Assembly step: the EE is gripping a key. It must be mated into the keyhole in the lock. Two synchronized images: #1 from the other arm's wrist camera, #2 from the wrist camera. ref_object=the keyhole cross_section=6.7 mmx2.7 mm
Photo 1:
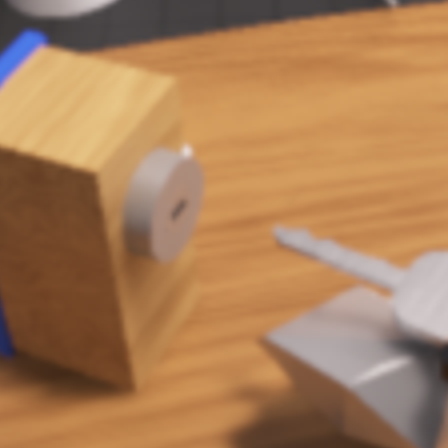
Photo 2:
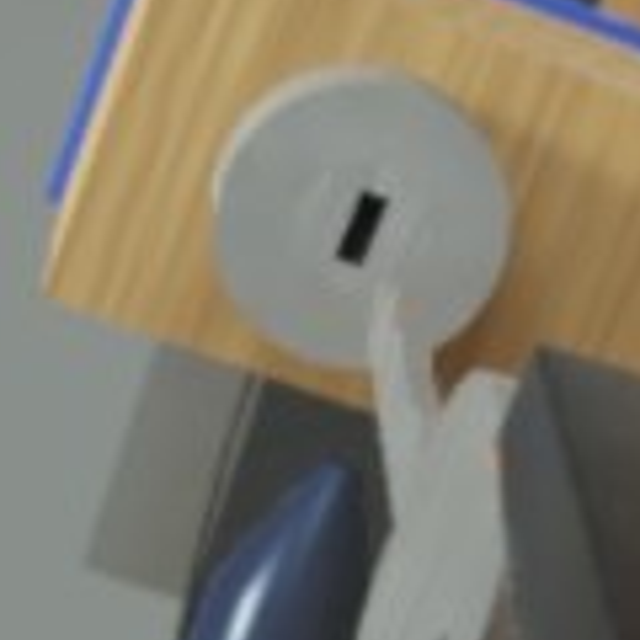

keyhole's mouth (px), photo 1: [178, 209]
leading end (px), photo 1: [275, 231]
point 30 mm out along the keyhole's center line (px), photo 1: [291, 243]
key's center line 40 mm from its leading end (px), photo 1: [429, 291]
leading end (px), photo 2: [391, 293]
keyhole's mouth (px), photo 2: [361, 228]
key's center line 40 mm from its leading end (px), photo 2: [439, 557]
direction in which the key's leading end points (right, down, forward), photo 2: [0.00, -0.42, 0.91]
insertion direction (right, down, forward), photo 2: [-0.02, -0.34, 0.94]
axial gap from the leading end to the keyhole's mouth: 25.0 mm
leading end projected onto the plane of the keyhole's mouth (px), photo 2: [365, 208]
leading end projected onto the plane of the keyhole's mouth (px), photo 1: [181, 203]
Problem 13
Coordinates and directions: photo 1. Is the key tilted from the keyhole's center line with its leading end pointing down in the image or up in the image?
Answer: up
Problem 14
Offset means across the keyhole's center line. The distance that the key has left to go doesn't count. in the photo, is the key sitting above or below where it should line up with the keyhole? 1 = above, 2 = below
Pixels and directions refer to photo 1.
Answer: 1
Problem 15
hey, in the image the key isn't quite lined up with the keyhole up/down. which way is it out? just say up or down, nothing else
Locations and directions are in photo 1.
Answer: up
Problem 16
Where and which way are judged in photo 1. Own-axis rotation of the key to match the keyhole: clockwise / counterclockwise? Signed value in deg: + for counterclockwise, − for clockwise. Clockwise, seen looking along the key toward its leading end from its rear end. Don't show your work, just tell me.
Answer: -3
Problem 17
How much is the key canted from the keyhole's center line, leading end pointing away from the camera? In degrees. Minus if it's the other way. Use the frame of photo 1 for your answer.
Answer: 3
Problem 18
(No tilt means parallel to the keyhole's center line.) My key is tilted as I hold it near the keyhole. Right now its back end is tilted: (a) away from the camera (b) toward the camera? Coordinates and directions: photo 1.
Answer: b
